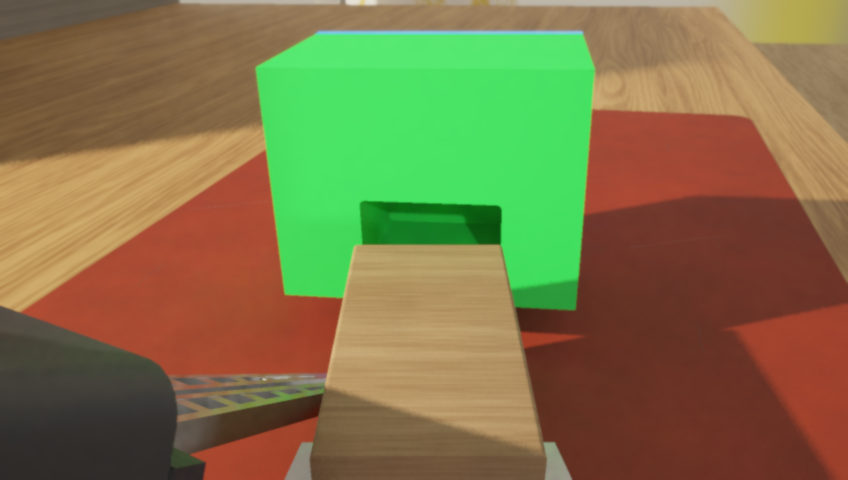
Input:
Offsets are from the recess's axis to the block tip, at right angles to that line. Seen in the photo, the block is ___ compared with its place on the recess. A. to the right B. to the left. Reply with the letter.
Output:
A
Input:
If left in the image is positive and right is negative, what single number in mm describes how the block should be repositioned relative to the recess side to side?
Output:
+3.2 mm
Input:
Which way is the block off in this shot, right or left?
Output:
It's off to the right.
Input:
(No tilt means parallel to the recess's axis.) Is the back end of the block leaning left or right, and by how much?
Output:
Right, 8°
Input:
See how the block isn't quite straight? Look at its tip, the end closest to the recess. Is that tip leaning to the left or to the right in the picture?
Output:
Left
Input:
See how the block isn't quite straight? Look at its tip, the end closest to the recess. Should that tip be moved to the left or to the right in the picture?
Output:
Right
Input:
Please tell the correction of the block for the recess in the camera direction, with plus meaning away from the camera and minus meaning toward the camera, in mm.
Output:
-5.7 mm
